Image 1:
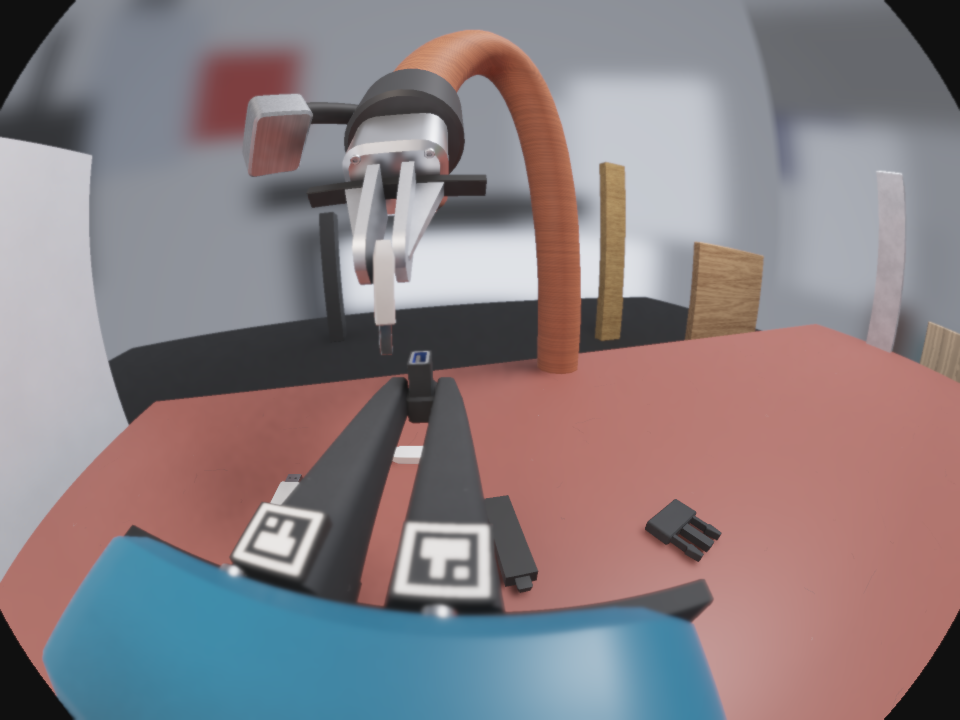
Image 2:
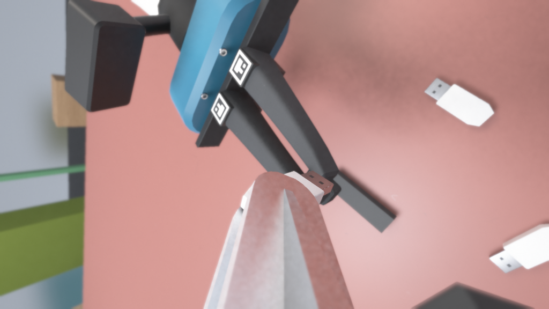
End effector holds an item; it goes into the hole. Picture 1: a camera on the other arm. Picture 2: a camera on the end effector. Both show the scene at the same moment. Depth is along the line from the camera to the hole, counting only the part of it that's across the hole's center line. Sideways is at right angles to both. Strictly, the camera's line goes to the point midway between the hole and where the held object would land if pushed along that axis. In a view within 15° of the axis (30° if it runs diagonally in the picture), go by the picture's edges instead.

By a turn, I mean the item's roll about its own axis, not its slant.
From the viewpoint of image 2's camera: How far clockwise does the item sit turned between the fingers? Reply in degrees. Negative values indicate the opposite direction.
-14
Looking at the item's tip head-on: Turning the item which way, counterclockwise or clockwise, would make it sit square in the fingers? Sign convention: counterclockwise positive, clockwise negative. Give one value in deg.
14
